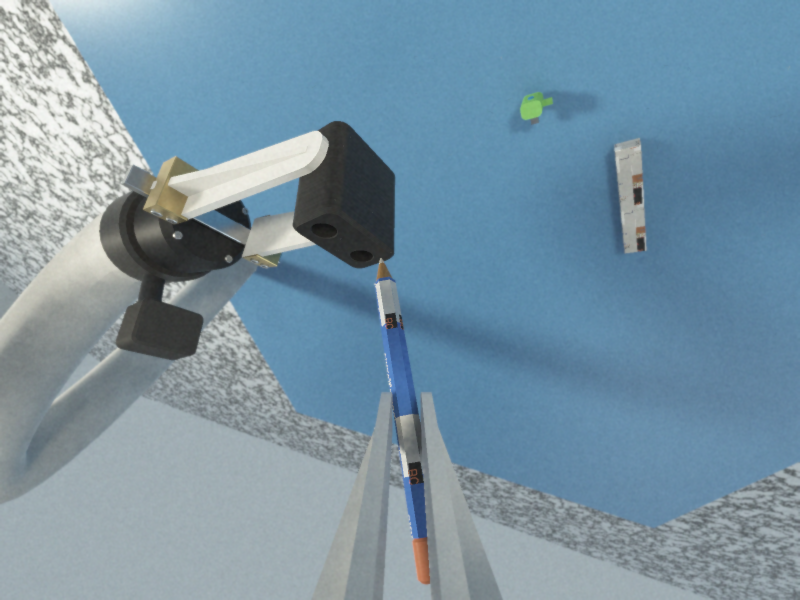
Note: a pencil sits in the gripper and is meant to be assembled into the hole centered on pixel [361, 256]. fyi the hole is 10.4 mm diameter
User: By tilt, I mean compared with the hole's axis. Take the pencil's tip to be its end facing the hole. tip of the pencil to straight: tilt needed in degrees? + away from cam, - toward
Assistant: -3.9°

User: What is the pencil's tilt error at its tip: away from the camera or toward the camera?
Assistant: The tip is off by 3.9° away from the camera.

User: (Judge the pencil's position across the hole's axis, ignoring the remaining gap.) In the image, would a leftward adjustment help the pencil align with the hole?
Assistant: Yes

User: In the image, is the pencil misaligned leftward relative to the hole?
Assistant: No

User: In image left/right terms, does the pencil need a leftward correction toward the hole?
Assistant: Yes

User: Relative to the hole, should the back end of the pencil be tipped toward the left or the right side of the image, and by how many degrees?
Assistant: Toward the left side, 9.0 degrees
